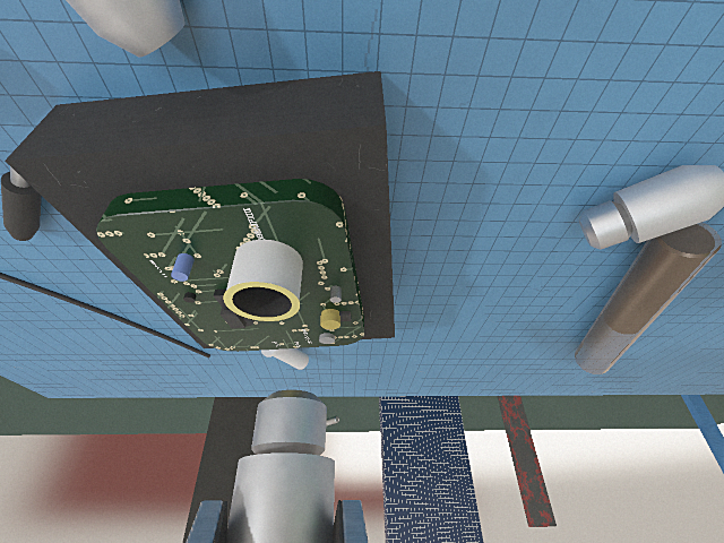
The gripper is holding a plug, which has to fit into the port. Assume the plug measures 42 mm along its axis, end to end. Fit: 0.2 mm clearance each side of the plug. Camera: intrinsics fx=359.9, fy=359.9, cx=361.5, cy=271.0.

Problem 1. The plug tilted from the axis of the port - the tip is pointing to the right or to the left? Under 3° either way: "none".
none
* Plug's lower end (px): [293, 397]
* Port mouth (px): [262, 303]
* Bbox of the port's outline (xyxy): [232, 286, 291, 317]
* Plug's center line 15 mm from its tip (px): [287, 467]
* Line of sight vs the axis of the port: 59°
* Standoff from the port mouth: 0.0264 m
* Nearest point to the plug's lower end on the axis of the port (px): [246, 397]
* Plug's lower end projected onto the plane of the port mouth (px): [302, 304]
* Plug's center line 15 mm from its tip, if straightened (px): [287, 467]
